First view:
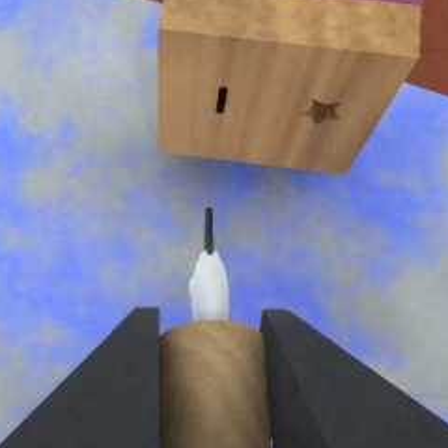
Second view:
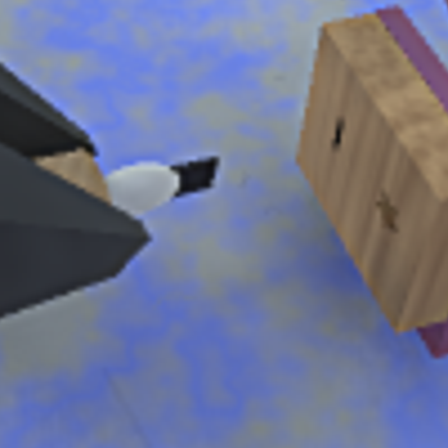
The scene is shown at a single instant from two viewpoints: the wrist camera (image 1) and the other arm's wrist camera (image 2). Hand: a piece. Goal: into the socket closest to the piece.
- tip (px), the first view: (208, 219)
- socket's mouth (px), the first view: (221, 100)
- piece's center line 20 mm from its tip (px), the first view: (210, 318)
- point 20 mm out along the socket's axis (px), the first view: (208, 194)
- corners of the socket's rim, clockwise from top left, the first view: (219, 86), (228, 87), (223, 113), (215, 112)
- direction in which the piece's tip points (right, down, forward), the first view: [0.03, -0.91, 0.41]
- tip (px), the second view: (213, 172)
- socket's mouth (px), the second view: (338, 134)
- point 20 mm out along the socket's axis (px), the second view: (234, 158)
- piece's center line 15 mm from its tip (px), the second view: (138, 190)
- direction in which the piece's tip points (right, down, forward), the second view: [0.89, -0.17, 0.42]
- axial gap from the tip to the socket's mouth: 24.1 mm
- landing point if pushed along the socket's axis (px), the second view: (338, 143)
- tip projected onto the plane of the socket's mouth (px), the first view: (224, 106)
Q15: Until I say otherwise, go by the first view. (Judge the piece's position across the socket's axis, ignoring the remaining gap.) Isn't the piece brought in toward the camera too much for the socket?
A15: No
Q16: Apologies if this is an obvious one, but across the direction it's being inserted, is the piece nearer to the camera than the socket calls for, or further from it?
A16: further
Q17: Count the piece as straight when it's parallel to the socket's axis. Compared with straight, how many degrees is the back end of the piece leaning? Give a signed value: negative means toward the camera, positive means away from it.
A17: -9°
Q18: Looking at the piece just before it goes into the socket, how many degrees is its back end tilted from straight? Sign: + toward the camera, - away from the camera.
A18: +9°
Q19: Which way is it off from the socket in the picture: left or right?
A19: Right
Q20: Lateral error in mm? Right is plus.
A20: 0.6 mm
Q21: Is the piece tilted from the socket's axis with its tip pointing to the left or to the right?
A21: left
